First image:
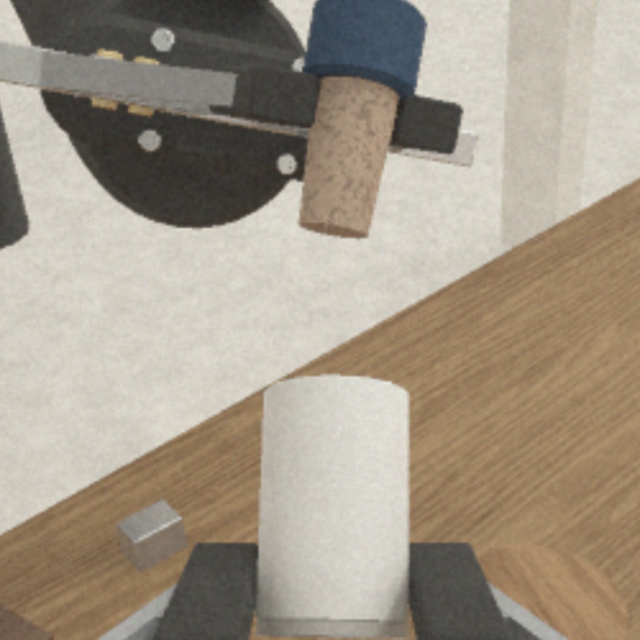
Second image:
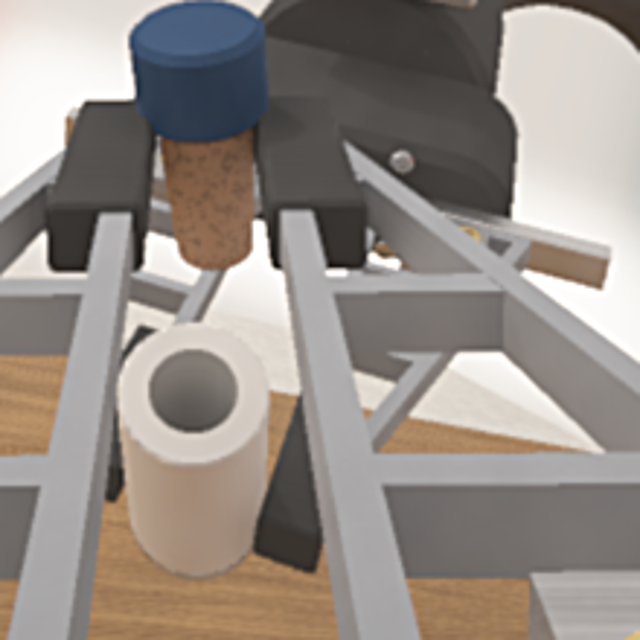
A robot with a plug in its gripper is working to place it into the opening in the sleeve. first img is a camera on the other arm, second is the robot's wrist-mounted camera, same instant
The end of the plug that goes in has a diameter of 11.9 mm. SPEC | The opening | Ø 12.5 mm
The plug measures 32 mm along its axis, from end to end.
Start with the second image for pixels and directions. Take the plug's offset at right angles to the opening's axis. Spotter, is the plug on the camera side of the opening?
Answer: No
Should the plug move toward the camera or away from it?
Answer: toward
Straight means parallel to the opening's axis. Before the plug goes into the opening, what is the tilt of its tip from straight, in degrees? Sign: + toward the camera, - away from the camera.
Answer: +16°
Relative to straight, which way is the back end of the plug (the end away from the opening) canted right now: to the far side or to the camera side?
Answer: Far side
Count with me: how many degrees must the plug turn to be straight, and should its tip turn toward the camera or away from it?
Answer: 16 degrees, away from the camera.
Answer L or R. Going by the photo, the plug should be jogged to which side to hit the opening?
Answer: L
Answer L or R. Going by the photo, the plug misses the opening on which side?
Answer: R
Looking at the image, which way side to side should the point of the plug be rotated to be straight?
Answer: Left
